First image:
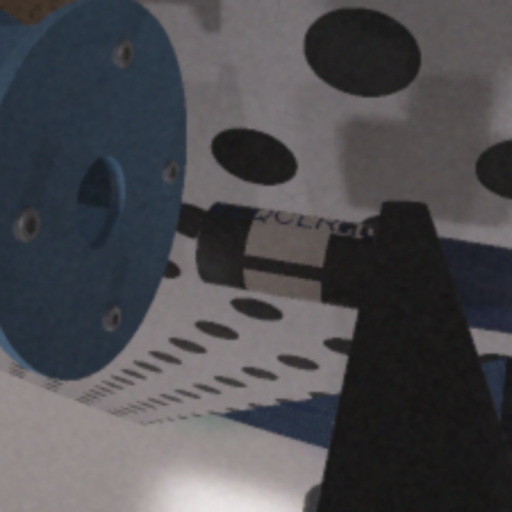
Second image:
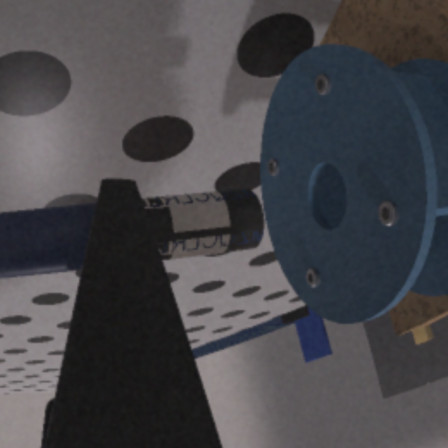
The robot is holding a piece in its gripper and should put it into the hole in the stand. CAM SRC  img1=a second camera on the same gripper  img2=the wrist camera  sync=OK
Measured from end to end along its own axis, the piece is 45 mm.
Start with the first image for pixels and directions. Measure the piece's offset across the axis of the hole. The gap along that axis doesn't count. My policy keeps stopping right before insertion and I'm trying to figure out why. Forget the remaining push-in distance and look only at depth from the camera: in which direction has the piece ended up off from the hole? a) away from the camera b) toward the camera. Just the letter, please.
b
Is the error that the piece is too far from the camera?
No
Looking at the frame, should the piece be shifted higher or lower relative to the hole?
Higher
